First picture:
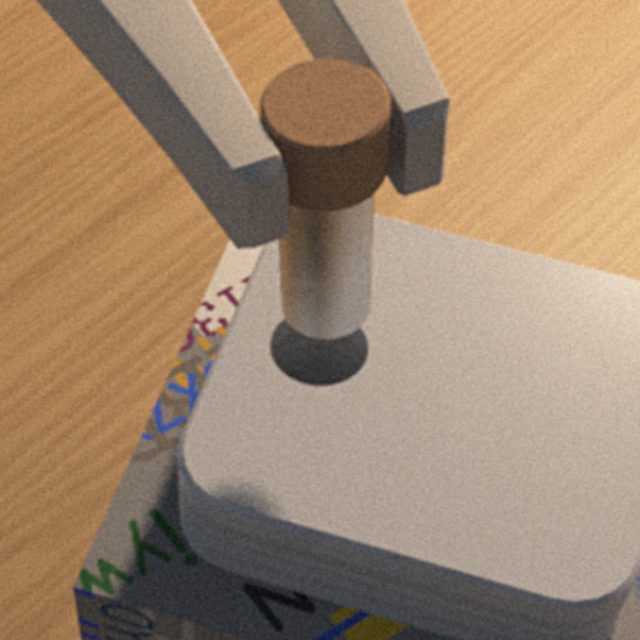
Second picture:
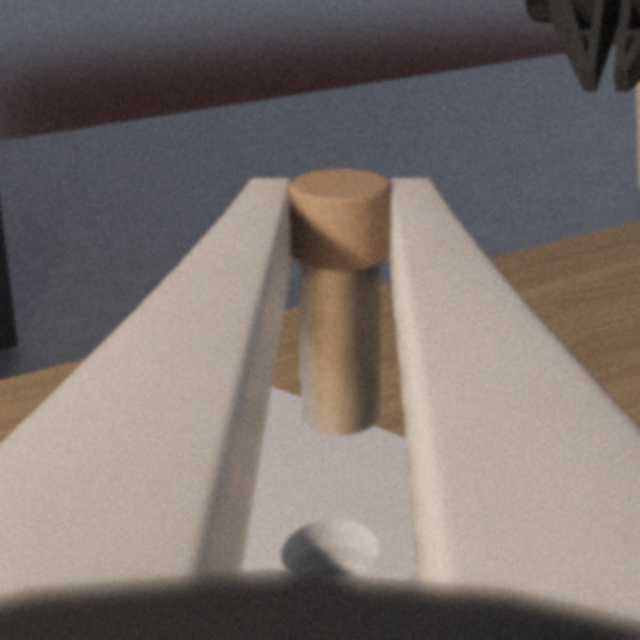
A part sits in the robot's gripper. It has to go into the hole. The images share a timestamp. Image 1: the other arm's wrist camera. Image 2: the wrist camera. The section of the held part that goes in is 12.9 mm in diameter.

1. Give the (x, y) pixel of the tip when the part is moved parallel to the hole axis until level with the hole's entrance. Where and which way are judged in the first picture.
(318, 384)
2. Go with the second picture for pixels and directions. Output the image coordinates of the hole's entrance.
(329, 550)
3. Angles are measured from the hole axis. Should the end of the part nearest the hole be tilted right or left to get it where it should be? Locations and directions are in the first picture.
left
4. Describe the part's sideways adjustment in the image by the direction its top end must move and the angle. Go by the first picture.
Right, 4°
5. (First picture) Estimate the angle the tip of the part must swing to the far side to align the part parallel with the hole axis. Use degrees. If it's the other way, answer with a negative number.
-1
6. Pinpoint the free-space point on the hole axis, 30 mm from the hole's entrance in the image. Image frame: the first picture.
(331, 212)
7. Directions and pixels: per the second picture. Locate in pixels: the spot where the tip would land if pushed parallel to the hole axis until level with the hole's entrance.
(348, 521)
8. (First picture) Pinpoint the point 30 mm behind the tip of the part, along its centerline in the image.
(325, 153)
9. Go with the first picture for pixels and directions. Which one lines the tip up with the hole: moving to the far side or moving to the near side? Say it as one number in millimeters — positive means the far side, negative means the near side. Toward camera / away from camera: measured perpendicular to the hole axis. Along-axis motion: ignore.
7.5
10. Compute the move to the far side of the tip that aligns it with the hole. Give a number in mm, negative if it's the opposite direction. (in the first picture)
7.5
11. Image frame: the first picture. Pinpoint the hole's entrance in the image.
(319, 346)
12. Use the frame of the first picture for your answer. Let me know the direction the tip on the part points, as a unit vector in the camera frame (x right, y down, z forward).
[0.06, 0.53, 0.85]
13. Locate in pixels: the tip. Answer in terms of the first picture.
(326, 303)
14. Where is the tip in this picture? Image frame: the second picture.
(340, 413)
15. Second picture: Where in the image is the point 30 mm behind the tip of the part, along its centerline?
(340, 237)
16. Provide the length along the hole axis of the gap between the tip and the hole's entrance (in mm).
19.3 mm
